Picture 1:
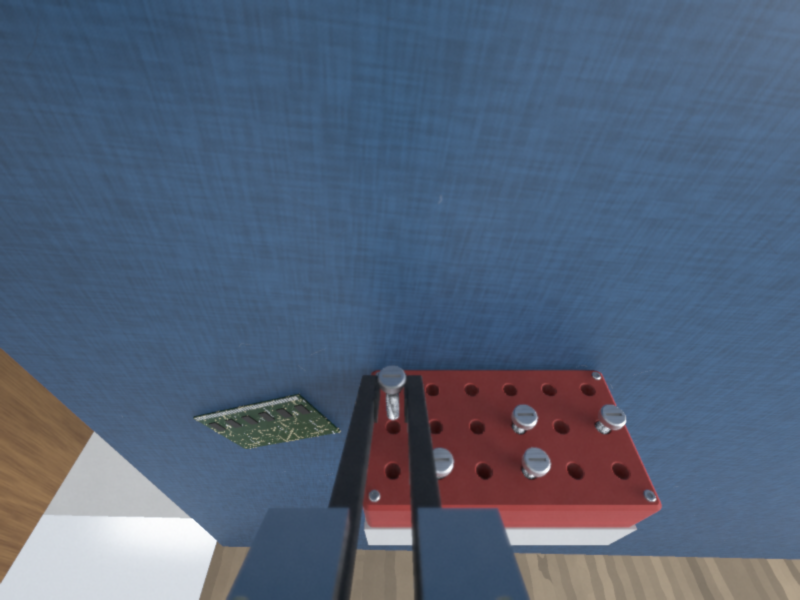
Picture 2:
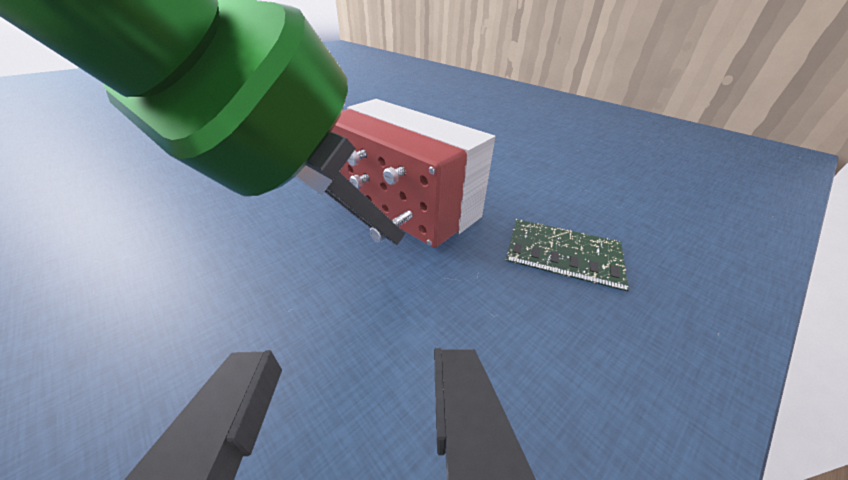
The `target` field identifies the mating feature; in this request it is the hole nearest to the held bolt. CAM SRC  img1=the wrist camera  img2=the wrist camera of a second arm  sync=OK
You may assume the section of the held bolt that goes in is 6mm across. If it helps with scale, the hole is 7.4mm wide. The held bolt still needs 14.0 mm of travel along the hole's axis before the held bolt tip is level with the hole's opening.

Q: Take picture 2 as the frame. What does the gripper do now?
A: It's lined up and straight, so slide it straight in.
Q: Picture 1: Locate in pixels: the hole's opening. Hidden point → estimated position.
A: [393, 426]
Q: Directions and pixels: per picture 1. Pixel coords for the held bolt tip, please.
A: [393, 414]
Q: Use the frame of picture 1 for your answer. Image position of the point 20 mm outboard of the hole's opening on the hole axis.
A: [392, 407]
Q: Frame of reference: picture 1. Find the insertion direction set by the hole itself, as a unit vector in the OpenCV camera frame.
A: [0.00, 0.70, 0.71]
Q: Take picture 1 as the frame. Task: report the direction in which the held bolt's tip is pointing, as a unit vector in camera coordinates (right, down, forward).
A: [0.00, 0.70, 0.71]
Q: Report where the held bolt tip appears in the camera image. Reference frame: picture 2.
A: [409, 214]
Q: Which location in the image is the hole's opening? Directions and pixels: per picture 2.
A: [423, 206]
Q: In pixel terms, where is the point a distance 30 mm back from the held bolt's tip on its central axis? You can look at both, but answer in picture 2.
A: [378, 233]
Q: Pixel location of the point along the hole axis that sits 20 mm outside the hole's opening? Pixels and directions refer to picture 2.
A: [404, 218]
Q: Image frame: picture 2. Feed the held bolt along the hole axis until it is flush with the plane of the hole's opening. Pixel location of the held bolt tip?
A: [422, 206]
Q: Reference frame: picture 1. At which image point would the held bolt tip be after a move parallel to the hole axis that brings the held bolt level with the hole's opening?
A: [393, 427]
